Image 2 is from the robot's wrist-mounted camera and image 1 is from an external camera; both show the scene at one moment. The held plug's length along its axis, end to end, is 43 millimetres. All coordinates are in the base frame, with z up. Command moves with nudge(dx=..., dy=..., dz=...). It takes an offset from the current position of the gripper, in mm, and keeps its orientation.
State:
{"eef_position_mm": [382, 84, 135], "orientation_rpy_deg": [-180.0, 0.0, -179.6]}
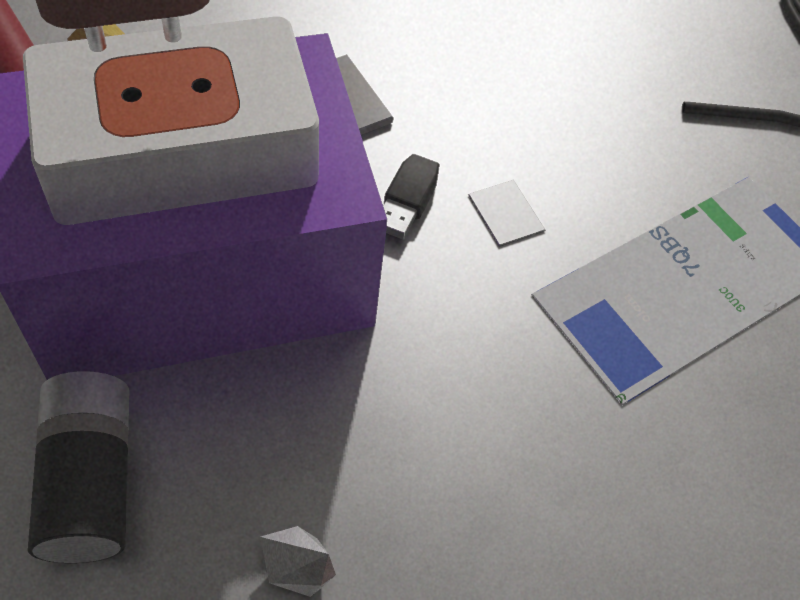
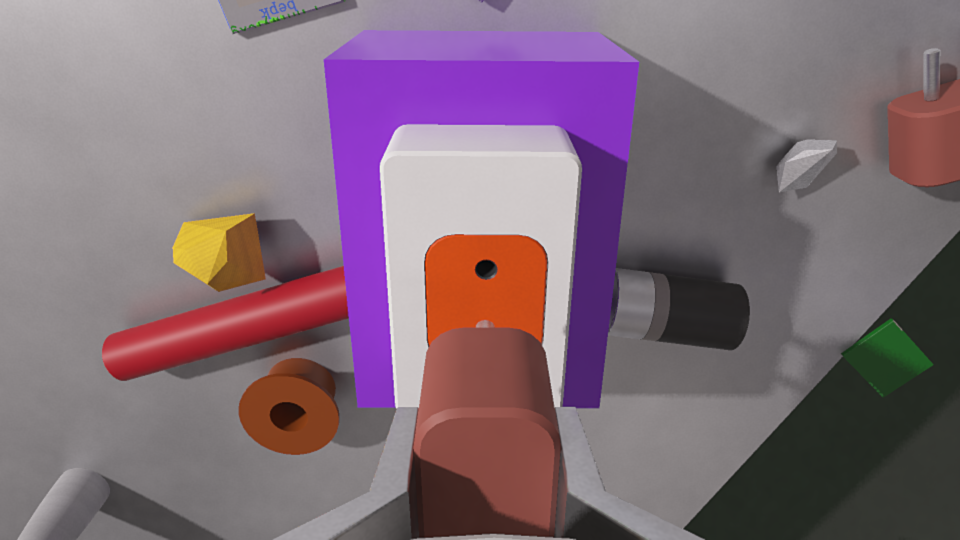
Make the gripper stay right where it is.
nudge(dx=0, dy=0, dz=0)
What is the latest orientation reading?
[-180.0, 0.0, -179.6]
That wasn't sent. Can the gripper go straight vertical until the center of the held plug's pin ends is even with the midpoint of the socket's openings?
nudge(dx=0, dy=0, dz=-18)
